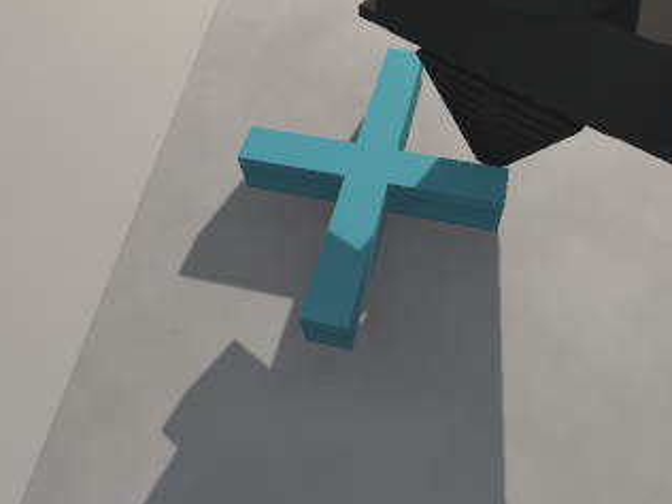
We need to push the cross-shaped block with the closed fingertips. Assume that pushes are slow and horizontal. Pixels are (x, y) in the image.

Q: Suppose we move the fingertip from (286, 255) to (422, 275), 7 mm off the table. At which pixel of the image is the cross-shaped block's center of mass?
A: (372, 178)

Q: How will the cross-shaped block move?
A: It slides, and turns counterclockwise by about 35° (seen from above).
